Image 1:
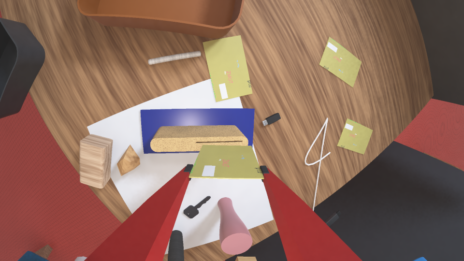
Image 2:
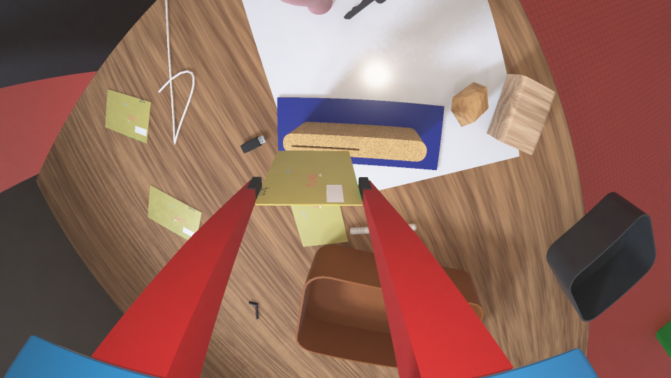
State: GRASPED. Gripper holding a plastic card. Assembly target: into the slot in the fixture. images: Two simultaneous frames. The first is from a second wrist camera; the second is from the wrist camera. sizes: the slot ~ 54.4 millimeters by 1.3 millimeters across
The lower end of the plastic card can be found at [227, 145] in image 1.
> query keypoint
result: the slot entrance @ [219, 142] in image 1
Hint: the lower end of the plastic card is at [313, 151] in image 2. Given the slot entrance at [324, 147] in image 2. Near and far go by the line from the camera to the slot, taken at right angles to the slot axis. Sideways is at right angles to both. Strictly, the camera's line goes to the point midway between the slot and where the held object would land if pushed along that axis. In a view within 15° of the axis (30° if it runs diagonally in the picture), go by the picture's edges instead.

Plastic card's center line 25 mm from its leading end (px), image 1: [226, 152]
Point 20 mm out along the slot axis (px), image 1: [221, 147]
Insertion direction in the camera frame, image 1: [-0.19, -0.25, 0.95]
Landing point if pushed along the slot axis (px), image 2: [316, 146]
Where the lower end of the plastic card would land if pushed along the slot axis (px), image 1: [225, 142]
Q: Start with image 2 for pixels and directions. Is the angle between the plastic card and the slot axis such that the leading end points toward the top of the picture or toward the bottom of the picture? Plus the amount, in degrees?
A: Up, 3 degrees
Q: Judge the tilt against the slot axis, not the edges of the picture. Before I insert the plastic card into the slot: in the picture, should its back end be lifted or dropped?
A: Lifted
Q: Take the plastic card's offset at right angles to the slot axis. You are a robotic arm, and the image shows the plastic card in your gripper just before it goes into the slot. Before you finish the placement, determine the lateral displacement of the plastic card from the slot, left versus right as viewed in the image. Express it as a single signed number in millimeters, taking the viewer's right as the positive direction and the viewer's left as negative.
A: -6.6 mm
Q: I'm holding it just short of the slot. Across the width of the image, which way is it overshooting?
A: To the left.
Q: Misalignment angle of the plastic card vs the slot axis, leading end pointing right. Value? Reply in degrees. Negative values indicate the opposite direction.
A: -10
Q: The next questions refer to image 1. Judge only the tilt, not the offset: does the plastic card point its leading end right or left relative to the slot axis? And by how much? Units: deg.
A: Right, 8 degrees
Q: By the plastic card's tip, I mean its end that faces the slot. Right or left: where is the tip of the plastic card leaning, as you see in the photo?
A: right
